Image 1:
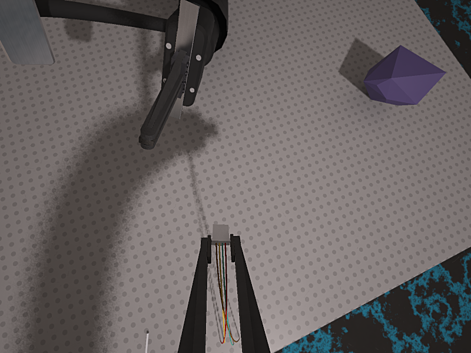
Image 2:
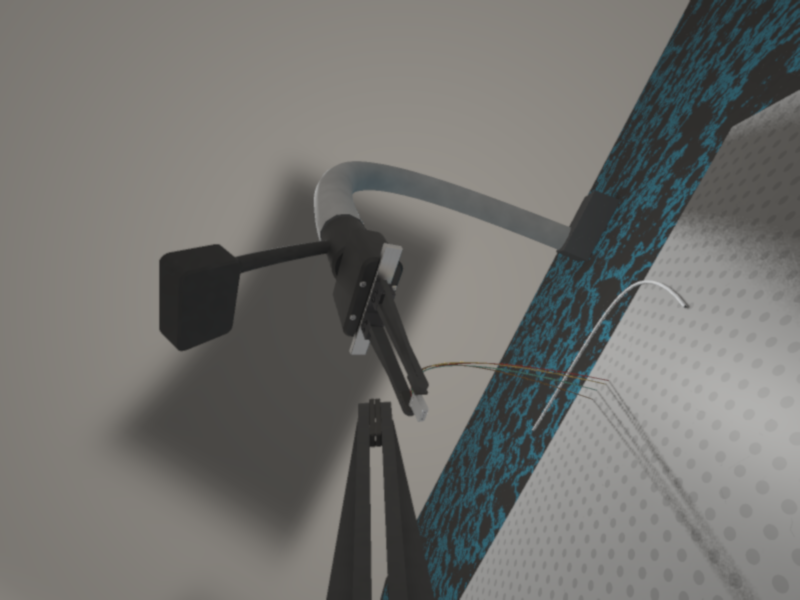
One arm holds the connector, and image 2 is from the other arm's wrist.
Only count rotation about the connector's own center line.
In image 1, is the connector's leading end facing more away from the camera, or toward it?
away
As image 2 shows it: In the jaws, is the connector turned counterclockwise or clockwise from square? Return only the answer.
counterclockwise
